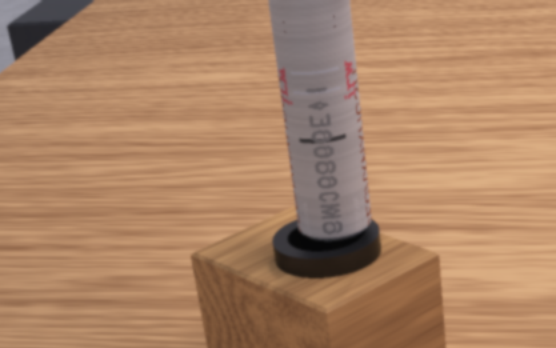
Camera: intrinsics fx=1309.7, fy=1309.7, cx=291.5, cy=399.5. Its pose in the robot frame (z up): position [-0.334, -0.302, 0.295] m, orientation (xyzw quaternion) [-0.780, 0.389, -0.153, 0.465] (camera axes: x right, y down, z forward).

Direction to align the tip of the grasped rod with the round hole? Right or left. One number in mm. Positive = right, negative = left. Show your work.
Tip at x=335, y=226, round hole at x=325, y=234
Gap along the axis ≈ 1.6 mm
Pushed straight in, it lands at x=335, y=230
Its miss has a component of 10.4 px right
Scale that way ≈ 2.42 px/mm
Offset = 10.4 / 2.42 = 4.3 mm
Final answer: -4.3
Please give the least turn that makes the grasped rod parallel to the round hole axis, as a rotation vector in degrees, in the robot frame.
[0, 0, 0]
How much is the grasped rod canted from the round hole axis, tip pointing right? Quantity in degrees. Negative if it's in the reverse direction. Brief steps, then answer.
Tip at x=335, y=226
50 mm back along its center line: x=321, y=110
If it were straight, that would be at x=321, y=110
The difference has a component of 0.0 px right
At about 2.54 px/mm, that's 0.0 / 2.54 = 0.0 mm
Its tail end leans asin(0.0 / 50) = 0° that way
Final answer: 0
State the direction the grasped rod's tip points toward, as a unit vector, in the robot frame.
[0.00, 0.00, -1.00]
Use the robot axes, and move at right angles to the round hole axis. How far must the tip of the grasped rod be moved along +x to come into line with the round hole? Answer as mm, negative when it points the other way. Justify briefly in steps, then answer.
Move right ≈ -4.3 mm, along [0.67, -0.74, 0.00]
Move farther from the camera ≈ -3.3 mm, along [0.74, 0.67, 0.00]
x: -4.3 × 0.67 + -3.3 × 0.74 = -5.3 mm
Final answer: -5.3
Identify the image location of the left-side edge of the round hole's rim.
x=287, y=239
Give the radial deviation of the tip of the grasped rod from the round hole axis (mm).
5.4
